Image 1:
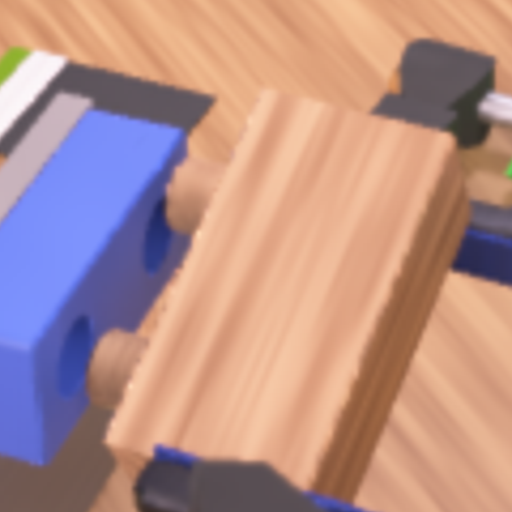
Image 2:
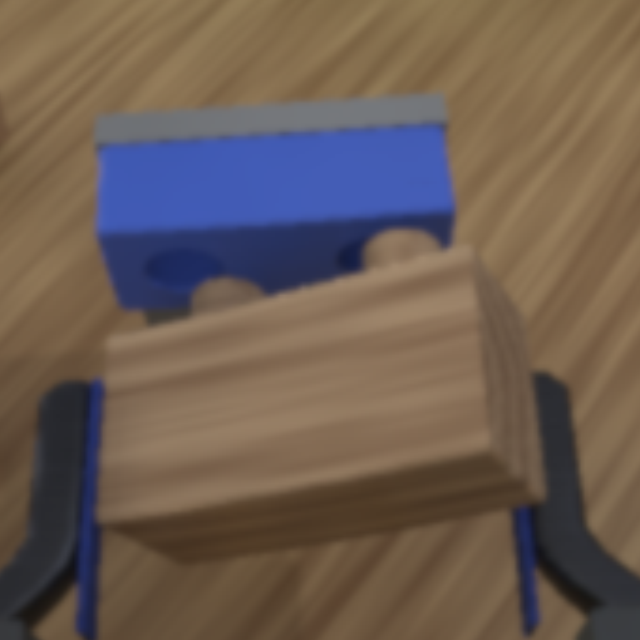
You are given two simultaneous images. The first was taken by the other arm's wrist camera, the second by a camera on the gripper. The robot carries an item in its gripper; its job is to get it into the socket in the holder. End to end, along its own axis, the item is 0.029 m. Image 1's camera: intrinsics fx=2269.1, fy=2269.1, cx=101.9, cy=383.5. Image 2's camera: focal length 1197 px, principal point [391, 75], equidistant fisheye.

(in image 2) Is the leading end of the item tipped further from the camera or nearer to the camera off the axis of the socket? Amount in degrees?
0°
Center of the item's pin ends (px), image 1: [140, 277]
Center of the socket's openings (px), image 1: [119, 294]
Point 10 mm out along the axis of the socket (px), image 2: [284, 343]
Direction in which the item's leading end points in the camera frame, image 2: [-0.05, -0.76, 0.65]
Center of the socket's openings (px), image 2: [279, 264]

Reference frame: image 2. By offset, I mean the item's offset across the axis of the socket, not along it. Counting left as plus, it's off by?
-3.7 mm

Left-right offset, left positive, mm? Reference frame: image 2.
-3.7 mm

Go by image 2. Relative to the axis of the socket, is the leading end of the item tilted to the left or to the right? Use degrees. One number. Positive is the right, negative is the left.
3

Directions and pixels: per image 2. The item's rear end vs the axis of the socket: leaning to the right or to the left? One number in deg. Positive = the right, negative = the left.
-3

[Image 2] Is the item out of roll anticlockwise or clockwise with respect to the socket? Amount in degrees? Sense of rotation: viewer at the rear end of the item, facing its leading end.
25° anticlockwise
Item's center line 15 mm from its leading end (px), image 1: [266, 313]
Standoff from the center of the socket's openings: 0.9 mm
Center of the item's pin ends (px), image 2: [312, 270]

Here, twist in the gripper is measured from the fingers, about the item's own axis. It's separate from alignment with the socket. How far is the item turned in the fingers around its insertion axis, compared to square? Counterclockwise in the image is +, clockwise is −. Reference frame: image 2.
25°

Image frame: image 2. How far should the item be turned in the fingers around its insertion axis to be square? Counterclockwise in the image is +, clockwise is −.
-25°
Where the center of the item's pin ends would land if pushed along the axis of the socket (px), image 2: [312, 264]
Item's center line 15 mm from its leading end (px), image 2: [314, 391]
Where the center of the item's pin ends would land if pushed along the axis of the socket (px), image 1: [133, 275]
